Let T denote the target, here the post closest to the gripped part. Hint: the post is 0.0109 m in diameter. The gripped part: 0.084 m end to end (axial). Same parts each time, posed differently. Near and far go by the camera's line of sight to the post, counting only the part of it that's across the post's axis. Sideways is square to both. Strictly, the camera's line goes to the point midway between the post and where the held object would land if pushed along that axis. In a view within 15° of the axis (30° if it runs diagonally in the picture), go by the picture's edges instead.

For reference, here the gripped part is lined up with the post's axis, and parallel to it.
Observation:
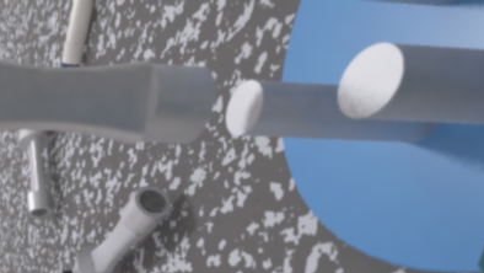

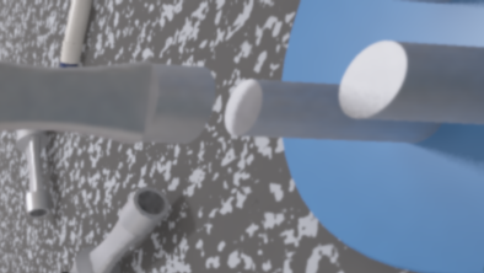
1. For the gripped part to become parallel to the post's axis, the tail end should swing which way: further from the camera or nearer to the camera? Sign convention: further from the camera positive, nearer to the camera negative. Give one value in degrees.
0

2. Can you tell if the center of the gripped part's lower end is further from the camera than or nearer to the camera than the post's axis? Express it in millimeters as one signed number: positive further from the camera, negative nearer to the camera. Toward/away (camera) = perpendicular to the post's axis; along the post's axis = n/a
+2.3

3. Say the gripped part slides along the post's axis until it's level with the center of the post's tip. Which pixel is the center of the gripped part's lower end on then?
(235, 108)

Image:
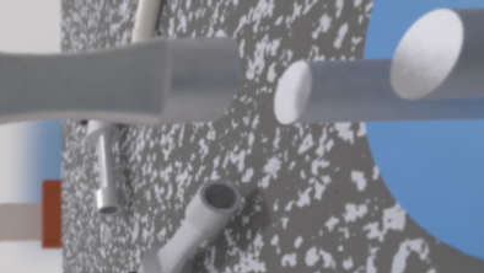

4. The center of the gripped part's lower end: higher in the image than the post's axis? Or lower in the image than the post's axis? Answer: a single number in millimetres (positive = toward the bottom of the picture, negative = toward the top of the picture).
-2.5

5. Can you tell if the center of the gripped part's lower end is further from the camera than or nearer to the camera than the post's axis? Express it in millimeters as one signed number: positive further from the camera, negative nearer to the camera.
+1.3

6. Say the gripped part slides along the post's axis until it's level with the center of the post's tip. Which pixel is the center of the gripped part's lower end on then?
(291, 78)

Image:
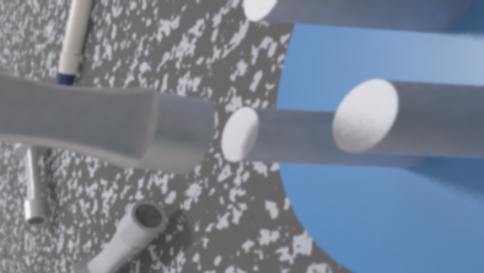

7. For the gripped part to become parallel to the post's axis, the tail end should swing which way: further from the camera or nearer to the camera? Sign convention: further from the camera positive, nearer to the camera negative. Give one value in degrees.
-3

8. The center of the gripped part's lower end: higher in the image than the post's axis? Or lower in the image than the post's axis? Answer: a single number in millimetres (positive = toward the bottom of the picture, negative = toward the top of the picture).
+1.0

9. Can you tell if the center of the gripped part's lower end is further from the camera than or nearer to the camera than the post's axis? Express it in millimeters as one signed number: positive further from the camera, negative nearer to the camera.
-1.2

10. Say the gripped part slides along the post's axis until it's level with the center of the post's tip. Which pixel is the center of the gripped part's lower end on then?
(241, 139)
